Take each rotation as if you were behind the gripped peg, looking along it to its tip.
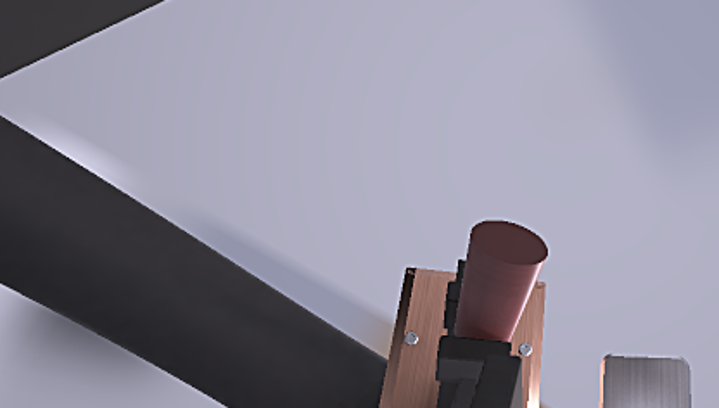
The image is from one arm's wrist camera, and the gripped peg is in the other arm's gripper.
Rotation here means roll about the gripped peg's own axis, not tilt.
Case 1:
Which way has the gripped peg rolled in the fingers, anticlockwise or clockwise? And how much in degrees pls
Anticlockwise, 12 deg
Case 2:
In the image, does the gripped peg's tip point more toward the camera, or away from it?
Toward
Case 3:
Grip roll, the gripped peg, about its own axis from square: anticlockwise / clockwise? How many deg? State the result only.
Anticlockwise, 12 deg
